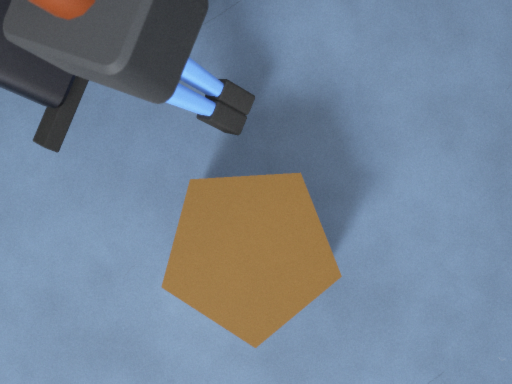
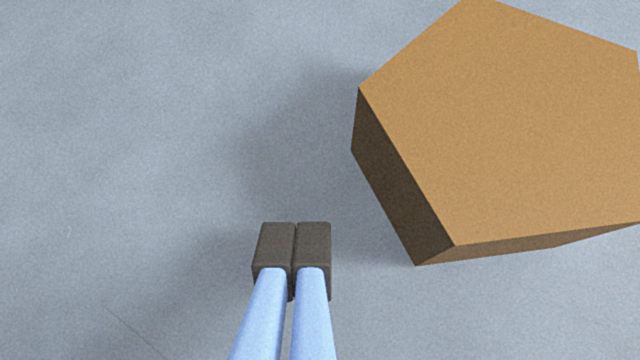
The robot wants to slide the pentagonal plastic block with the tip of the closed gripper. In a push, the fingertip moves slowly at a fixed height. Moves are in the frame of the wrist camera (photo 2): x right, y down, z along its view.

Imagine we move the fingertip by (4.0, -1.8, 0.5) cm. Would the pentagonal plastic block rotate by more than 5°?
No
